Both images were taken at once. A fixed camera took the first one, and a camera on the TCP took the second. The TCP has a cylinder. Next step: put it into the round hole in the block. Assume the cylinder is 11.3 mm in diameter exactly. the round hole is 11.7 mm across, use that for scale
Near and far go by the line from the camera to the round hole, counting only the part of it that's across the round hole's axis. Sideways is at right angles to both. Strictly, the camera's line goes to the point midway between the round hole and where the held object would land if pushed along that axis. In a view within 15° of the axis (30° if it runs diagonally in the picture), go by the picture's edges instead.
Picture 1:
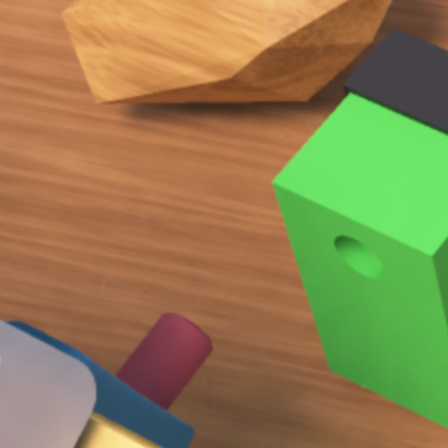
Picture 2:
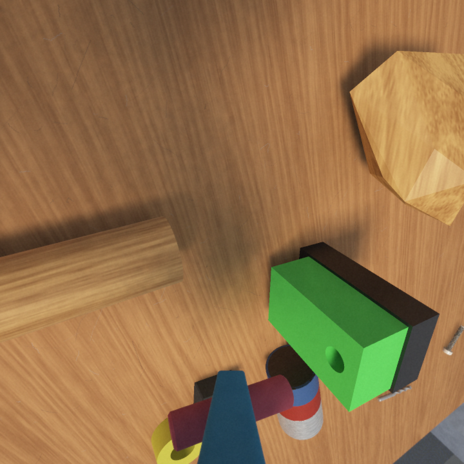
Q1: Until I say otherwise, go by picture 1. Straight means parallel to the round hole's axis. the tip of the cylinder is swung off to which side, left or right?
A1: left
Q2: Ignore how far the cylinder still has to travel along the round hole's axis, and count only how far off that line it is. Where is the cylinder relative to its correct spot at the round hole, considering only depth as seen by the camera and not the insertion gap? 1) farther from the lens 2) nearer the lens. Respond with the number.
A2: 2
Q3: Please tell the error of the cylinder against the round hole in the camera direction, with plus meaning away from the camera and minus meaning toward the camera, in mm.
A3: -2.9 mm
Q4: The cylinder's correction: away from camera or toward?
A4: Away from the camera.
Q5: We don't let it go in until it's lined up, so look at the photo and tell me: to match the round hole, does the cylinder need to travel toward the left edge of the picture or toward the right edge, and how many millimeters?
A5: Toward the right edge, 15.5 mm
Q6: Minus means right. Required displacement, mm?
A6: -15.5 mm
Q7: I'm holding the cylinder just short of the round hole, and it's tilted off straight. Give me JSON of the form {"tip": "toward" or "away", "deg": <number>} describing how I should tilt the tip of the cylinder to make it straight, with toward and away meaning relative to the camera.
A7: {"tip": "away", "deg": 5}
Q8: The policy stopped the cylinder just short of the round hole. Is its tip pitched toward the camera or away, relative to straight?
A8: Its tip is pitched toward the camera.
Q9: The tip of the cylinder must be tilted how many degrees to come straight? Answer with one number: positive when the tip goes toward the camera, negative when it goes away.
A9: -5°
